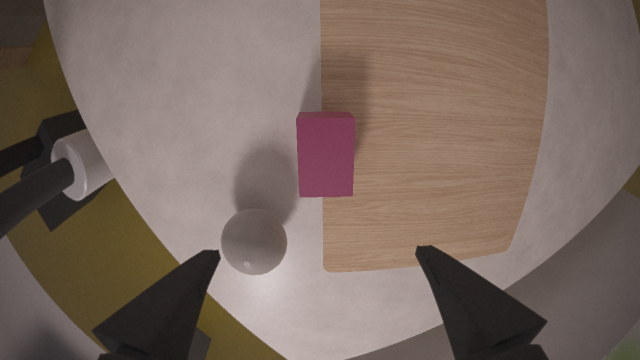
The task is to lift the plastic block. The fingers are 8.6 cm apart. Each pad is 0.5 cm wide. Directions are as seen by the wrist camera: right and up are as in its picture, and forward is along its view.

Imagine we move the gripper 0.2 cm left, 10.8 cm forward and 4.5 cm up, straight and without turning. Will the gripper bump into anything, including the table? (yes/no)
no
